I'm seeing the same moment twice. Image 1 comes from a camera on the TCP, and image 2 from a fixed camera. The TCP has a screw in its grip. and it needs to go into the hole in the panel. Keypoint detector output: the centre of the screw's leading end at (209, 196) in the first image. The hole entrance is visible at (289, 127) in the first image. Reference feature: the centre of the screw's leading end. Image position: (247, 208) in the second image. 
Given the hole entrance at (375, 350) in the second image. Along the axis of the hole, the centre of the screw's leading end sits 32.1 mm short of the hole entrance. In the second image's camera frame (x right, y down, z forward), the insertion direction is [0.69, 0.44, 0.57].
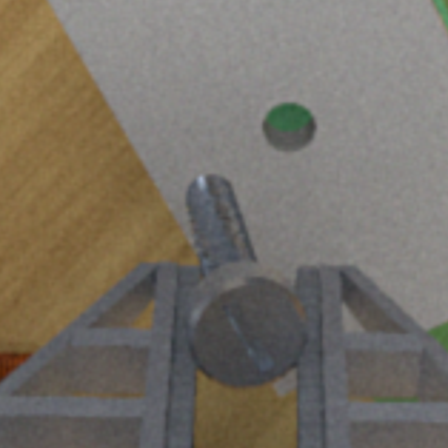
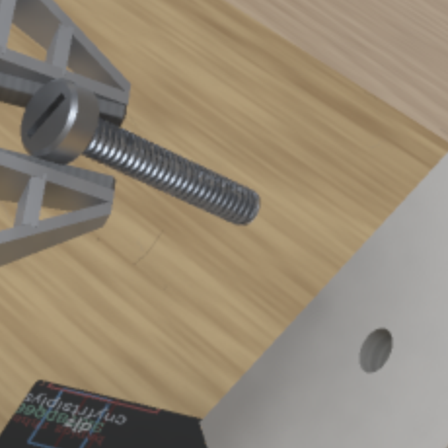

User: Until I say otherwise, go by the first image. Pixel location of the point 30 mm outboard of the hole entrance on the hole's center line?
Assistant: (293, 219)
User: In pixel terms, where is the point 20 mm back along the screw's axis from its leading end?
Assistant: (226, 257)
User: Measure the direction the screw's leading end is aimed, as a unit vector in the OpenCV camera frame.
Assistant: [-0.14, -0.22, 0.97]
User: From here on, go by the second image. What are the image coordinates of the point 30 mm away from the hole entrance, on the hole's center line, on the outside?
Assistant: (234, 280)
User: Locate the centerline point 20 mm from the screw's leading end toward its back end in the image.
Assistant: (151, 164)
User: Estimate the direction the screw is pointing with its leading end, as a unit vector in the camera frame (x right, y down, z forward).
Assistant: [0.62, 0.37, 0.69]
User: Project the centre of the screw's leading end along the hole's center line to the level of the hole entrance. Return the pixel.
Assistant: (395, 287)
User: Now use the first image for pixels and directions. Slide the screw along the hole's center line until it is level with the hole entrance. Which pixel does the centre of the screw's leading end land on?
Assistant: (217, 100)
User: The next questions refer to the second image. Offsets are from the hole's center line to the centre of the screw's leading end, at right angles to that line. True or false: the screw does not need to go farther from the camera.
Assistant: True
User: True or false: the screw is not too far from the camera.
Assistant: False
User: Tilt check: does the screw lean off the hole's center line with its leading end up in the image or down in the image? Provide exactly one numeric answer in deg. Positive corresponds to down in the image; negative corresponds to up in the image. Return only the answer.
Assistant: -2
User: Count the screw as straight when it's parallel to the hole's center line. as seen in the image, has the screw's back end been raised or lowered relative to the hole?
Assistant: it's been lowered.
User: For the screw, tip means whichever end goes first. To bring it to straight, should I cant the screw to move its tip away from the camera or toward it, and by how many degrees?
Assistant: Tip toward the camera, 9°
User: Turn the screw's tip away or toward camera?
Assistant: toward
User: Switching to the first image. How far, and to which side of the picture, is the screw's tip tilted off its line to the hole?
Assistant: 7° to the left
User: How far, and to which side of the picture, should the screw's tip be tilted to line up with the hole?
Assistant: 7° to the right
